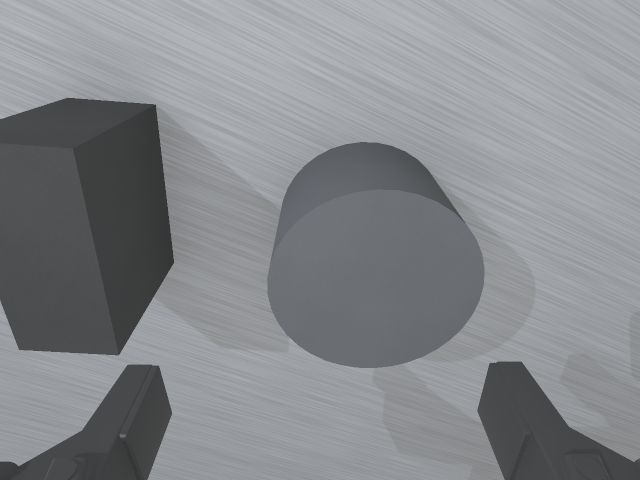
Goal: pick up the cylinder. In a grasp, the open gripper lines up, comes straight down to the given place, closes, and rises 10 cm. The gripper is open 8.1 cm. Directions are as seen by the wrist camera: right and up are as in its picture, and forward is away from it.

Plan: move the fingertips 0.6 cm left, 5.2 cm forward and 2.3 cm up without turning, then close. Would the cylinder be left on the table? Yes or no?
Yes

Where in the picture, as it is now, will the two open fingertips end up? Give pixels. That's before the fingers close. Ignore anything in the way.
[201, 280] and [412, 278]

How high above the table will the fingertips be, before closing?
2.5 cm
